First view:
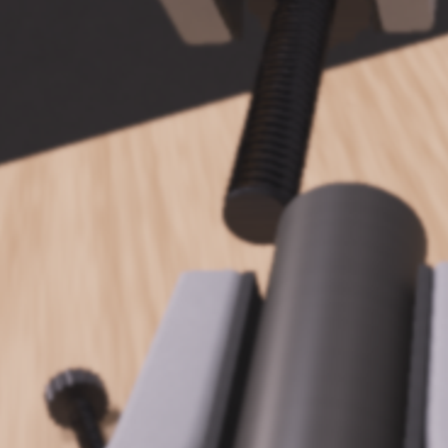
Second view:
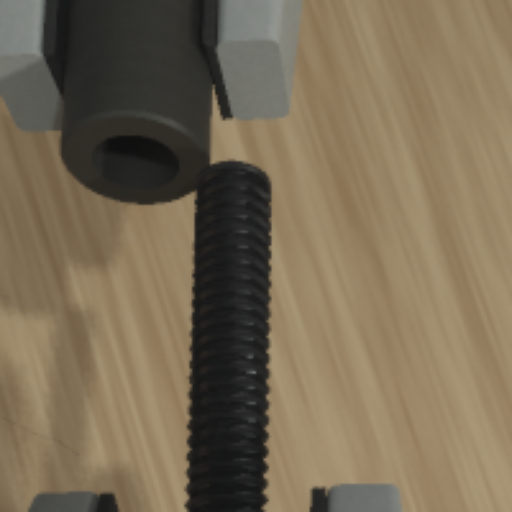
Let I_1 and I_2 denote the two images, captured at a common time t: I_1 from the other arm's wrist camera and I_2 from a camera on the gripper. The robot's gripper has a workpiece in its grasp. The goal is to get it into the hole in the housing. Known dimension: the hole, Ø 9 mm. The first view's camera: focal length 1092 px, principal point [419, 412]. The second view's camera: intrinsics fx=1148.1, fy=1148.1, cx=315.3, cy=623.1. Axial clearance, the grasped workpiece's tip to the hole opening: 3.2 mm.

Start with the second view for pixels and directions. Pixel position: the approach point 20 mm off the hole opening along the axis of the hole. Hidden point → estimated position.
[127, 339]
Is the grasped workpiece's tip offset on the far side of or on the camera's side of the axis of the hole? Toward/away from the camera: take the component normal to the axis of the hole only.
Camera's side
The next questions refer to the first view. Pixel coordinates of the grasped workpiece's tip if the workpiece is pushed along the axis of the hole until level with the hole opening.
[252, 240]
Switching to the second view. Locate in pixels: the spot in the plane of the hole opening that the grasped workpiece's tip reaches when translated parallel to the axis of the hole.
[234, 155]
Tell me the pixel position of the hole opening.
[135, 163]
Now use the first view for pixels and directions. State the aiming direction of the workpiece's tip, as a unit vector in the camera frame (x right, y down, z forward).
[-0.05, 0.76, -0.65]
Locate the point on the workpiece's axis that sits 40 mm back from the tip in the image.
[302, 19]
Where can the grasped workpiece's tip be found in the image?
[257, 220]
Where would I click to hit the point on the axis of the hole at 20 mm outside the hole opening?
[368, 124]
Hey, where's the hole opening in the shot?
[353, 239]
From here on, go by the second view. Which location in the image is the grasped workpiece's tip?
[233, 182]
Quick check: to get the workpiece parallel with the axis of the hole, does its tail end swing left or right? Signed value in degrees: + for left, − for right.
0
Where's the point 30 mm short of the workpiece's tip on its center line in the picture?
[227, 458]
